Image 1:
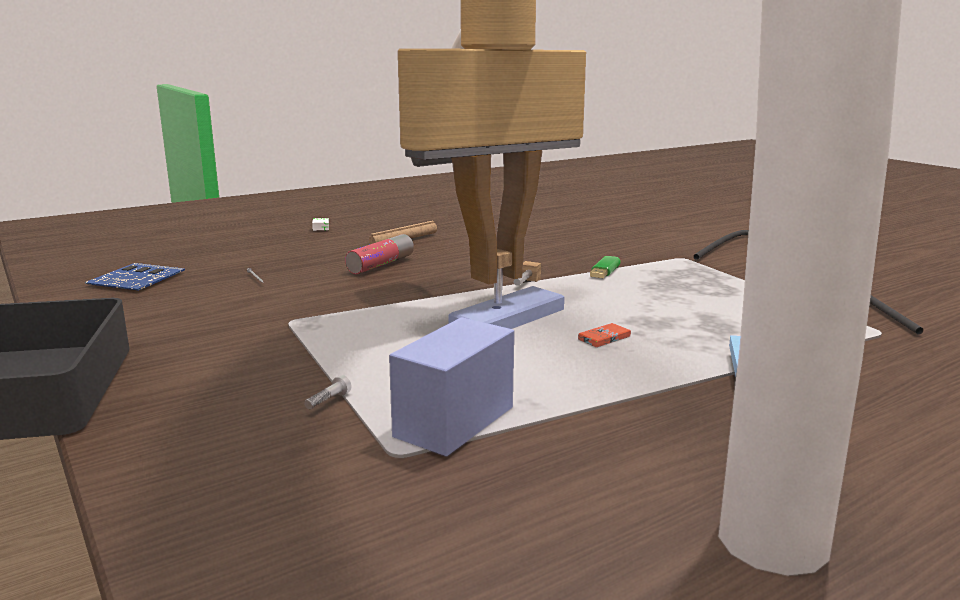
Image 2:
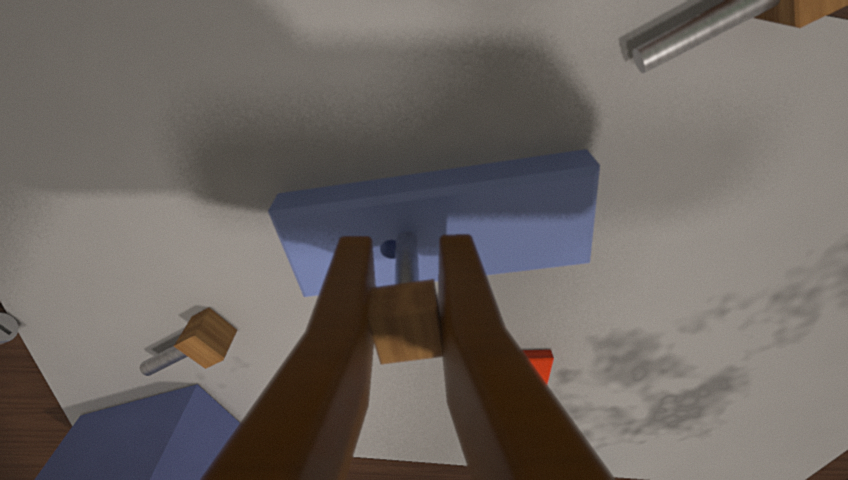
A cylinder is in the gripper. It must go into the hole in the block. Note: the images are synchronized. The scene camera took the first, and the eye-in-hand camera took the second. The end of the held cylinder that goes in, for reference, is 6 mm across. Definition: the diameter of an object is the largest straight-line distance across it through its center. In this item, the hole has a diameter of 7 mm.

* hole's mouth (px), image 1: (496, 307)
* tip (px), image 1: (498, 302)
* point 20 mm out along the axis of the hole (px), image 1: (497, 281)
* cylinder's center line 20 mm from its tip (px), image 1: (498, 275)
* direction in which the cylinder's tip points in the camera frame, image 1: [0.00, 0.96, 0.29]
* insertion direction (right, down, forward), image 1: [-0.01, 0.94, 0.33]
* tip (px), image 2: (406, 240)
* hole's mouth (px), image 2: (391, 249)
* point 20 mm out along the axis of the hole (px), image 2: (388, 296)
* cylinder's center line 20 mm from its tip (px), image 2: (406, 285)
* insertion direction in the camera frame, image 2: [0.00, -0.58, 0.81]
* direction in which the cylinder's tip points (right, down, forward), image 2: [-0.02, -0.55, 0.83]
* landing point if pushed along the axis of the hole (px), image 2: (406, 236)
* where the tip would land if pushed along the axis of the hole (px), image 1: (497, 304)
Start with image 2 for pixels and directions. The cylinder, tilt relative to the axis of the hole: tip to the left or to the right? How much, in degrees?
1.0° left
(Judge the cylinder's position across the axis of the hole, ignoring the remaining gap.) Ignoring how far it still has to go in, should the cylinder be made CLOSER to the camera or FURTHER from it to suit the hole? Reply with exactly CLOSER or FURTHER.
FURTHER
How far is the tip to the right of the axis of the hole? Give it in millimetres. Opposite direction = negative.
4.1
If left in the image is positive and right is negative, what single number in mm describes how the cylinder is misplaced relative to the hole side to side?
-4.1 mm
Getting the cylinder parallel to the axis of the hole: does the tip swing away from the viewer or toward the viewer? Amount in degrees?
2.3° toward
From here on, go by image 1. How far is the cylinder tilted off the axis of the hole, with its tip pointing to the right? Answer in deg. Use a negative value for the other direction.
0.4
